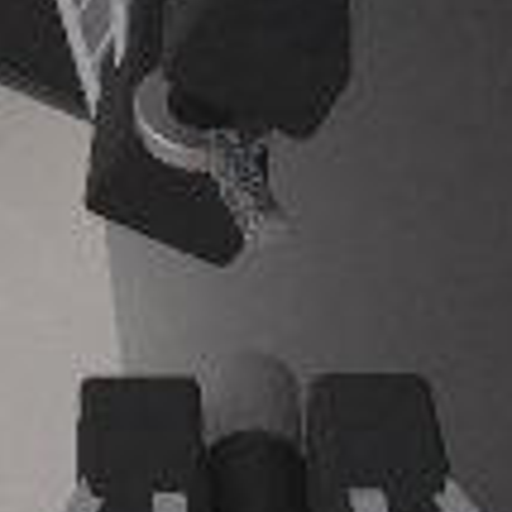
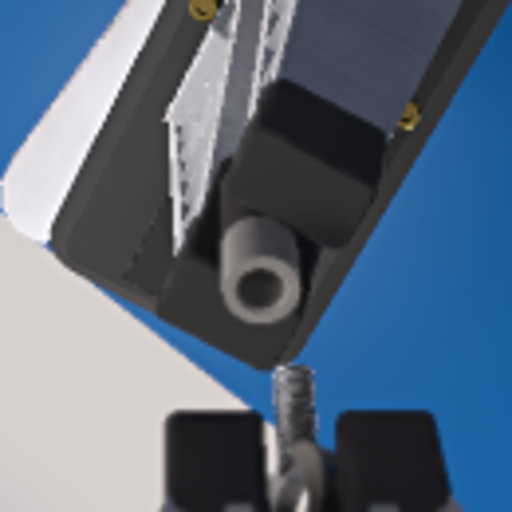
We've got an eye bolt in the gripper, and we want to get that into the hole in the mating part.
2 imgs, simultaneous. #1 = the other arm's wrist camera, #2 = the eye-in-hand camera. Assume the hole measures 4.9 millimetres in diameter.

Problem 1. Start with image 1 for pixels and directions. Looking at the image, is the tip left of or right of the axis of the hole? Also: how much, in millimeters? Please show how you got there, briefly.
Tip at (267, 232), hole at (247, 391)
Gap along the axis ≈ 19.1 mm
Pushed straight in, it lands at (279, 377)
Its miss has a component of 33.5 px right
Scale that way ≈ 12.62 px/mm
Offset = 33.5 / 12.62 = 2.7 mm
Answer: Right, 2.7 mm
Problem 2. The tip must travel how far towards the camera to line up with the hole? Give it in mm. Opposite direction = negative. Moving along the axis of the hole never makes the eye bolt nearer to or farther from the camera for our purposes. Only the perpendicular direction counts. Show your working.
Image 1: tip at (267, 232), hole at (247, 391)
Image 2: tip at (293, 374), hole at (261, 290)
Let g be the gap along the axis, d the offset away from image 1's camera, and s the offset to the right in image 1
s ≈ 2.7 mm
In image 1 it looks 13.4 mm out along the axis: 0.65 g - 0.76 d + 0.01 s = 13.4
In image 2 it looks 2.5 mm across the axis (right is positive): -0.81 d + 0.58 s = 2.5
Solving: g = 19.2 mm, d = -1.2 mm
Answer: -1.2
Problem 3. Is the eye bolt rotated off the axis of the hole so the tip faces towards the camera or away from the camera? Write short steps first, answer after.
Tip at (267, 232)
10 mm back along its center line: (226, 154)
If it were straight, that would be at (261, 165)
The difference has a component of 17.4 px towards the camera
At about 9.22 px/mm, that's 17.4 / 9.22 = 1.9 mm
Its tail end leans asin(1.9 / 10) = 11° that way, so its tip points away from the camera
Answer: Away
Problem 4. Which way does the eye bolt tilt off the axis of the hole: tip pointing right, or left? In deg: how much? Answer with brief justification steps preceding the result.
Tip at (267, 232)
10 mm back along its center line: (226, 154)
If it were straight, that would be at (261, 165)
The difference has a component of 33.9 px left
At about 11.31 px/mm, that's 33.9 / 11.31 = 3.0 mm
Its tail end leans asin(3.0 / 10) = 17° that way, so its tip points right
Answer: Right, 17 degrees
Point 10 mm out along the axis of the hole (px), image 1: (241, 312)
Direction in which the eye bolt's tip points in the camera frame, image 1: [0.32, 0.68, -0.66]
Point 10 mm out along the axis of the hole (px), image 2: (265, 340)
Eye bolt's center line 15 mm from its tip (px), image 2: (300, 505)
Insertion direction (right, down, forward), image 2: [-0.01, -0.48, 0.88]
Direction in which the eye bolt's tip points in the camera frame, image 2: [-0.01, -0.76, 0.65]
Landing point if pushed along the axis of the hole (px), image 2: (284, 276)
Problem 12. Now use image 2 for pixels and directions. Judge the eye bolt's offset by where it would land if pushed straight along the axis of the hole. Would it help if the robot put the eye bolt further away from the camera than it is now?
Yes
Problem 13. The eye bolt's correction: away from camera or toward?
Away from the camera.
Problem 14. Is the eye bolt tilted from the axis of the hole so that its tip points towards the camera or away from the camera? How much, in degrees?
Towards, 21 degrees
